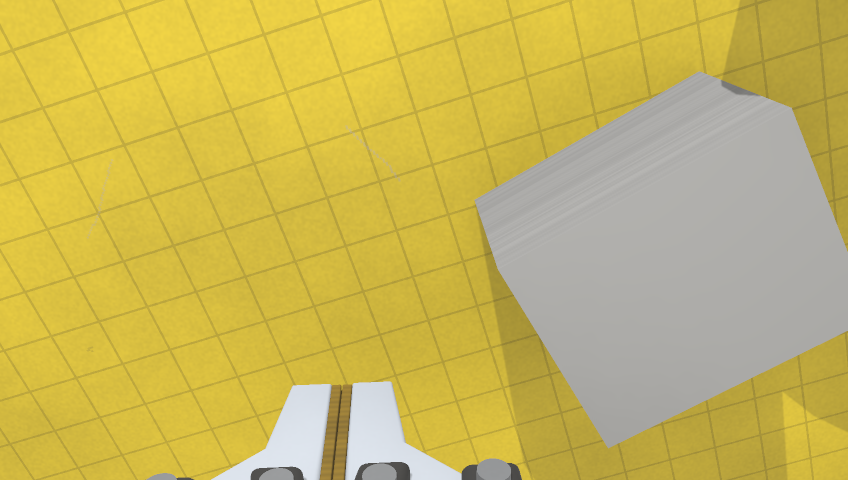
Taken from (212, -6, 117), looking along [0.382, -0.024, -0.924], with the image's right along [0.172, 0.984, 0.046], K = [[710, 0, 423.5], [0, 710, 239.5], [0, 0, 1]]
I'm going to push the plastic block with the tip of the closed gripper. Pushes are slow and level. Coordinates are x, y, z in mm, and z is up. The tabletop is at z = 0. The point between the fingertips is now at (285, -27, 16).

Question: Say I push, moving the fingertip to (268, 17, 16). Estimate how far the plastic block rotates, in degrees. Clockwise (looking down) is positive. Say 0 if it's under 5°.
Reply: 0
